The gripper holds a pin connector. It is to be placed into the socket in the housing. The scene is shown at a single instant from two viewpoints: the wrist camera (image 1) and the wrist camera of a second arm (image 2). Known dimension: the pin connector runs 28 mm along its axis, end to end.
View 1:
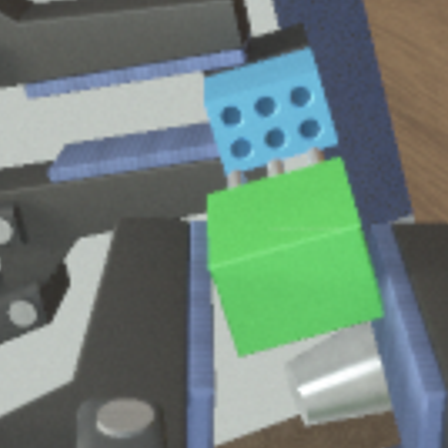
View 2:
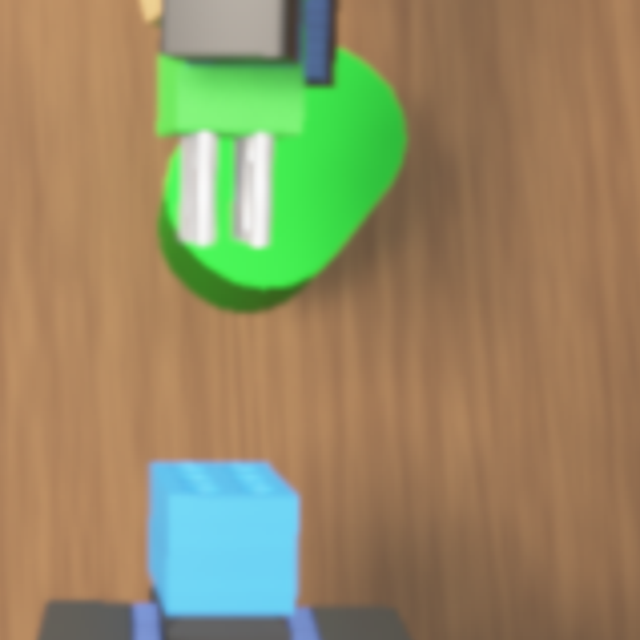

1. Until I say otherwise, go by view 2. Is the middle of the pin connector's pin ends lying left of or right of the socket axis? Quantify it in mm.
left, 0.4 mm
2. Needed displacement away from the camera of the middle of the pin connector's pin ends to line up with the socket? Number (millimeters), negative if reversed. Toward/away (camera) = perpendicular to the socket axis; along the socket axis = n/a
0.0
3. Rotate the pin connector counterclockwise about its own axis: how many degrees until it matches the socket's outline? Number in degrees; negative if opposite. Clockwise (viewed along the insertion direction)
0
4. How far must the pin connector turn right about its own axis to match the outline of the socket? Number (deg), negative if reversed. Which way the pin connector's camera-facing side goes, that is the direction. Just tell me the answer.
0
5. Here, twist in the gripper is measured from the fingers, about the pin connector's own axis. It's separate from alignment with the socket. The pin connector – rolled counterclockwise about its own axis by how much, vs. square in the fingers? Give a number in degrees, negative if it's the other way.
18
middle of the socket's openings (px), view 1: x=271, y=123
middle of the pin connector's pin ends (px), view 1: x=281, y=183
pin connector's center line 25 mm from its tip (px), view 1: x=296, y=277
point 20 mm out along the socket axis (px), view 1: x=280, y=178
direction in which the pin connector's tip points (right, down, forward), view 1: [-0.05, -0.26, 0.96]
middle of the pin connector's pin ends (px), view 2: x=223, y=241
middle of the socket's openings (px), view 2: x=220, y=478
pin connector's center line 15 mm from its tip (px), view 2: x=227, y=79
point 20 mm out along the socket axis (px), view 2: x=226, y=267
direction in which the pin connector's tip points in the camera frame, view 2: [-0.03, 1.00, 0.09]
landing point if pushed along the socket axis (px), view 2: x=217, y=478
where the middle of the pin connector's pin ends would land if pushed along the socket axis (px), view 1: x=270, y=121
